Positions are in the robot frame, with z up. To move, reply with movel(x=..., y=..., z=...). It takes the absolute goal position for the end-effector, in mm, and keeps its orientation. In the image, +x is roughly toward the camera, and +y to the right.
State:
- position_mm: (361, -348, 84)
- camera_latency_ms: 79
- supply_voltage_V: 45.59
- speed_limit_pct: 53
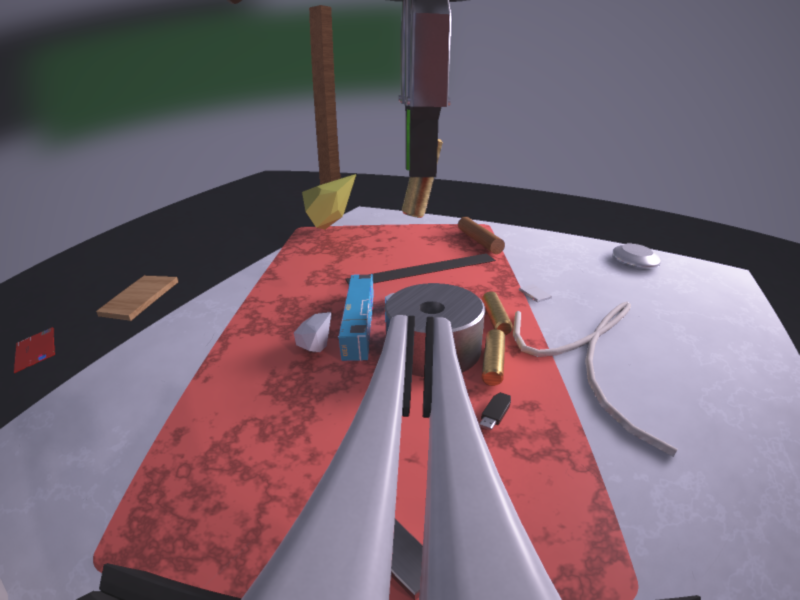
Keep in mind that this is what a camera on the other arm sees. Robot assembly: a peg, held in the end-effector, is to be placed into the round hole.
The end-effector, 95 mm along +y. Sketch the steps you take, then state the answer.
Now at (361, -348, 84)
Move by (0, 95, 0)
x: 361 + 0 = 361
y: -348 + 95 = -253
z: 84 + 0 = 84
So: movel(x=361, y=-253, z=84)

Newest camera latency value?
79 ms
